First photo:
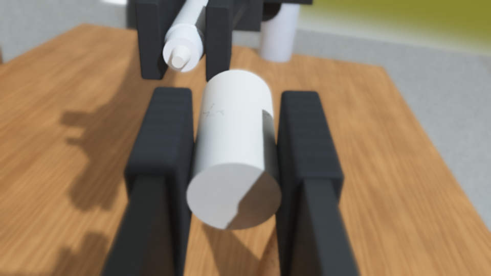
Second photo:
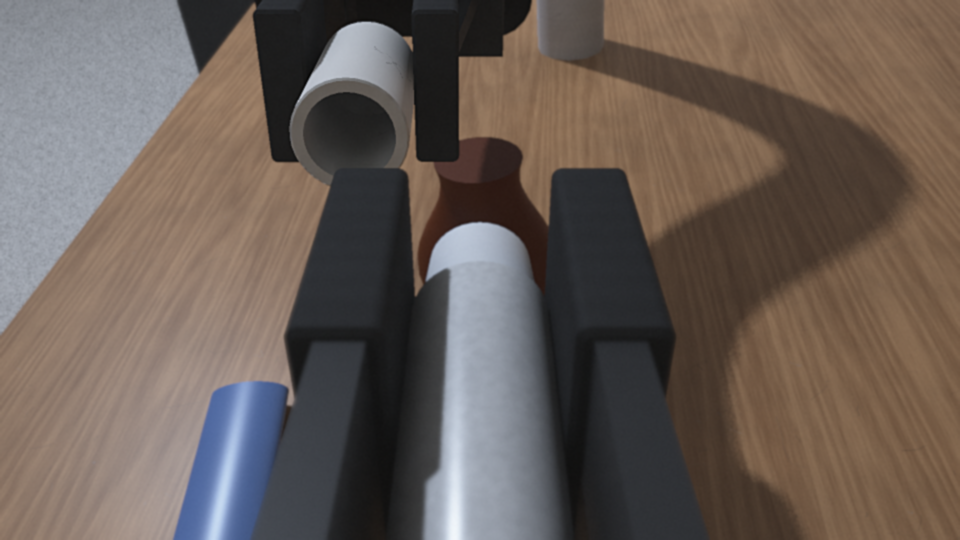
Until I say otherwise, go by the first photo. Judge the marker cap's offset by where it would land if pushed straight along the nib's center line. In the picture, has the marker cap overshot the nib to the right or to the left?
It has overshot to the right.
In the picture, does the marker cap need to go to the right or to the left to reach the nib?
It needs to go to the left.
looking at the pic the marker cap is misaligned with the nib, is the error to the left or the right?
to the right
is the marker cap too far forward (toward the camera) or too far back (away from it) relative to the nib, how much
too far forward, 5.1 mm
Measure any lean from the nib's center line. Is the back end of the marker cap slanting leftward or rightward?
It slants rightward.
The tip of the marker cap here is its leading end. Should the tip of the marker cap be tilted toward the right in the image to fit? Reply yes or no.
yes
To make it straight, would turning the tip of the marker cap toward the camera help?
No
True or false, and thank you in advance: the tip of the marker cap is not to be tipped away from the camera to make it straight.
False
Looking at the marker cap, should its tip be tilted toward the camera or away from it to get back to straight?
away
